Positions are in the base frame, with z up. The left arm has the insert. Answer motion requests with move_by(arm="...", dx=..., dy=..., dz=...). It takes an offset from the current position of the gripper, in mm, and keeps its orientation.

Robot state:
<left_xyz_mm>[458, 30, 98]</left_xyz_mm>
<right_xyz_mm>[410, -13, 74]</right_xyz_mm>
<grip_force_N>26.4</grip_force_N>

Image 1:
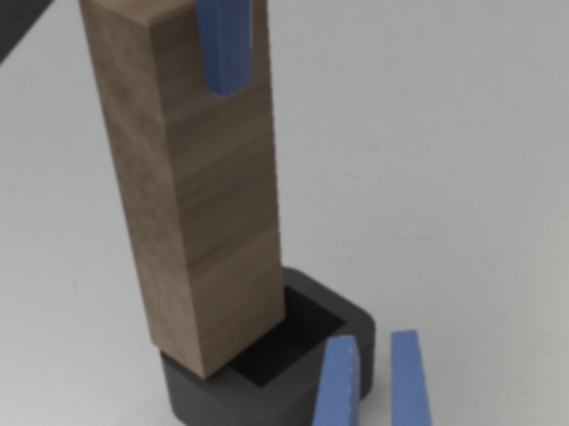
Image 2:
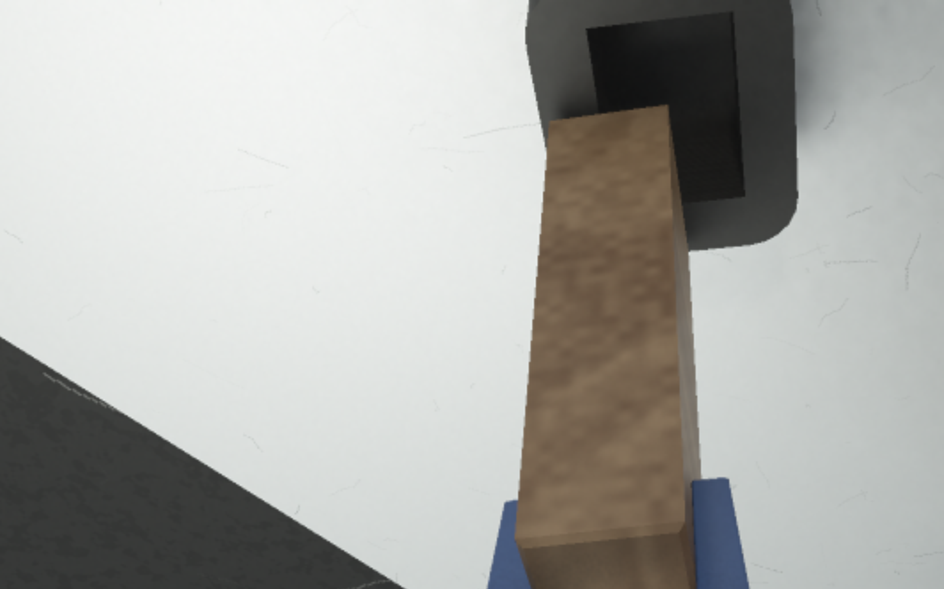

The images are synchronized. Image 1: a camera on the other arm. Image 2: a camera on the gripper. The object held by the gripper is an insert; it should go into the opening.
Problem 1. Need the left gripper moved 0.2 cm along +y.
move_by(arm="left", dx=0, dy=2, dz=0)
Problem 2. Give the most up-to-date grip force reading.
26.4 N
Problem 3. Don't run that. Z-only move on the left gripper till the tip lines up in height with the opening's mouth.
move_by(arm="left", dx=0, dy=0, dz=-2)
